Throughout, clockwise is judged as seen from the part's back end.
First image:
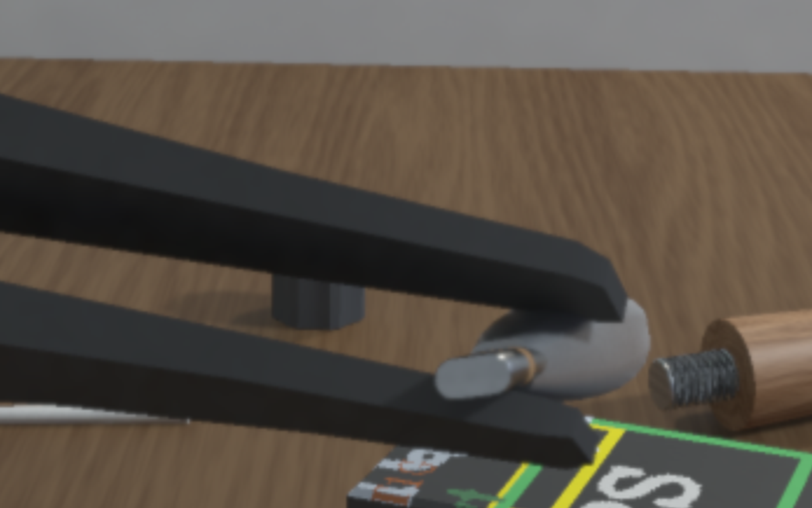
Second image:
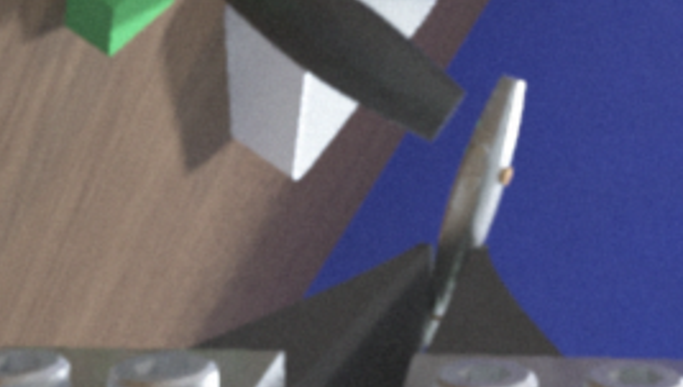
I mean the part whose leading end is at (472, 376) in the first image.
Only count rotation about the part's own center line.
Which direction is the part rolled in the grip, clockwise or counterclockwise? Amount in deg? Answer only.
clockwise, 17°
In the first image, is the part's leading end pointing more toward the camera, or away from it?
toward
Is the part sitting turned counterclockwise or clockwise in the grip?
clockwise
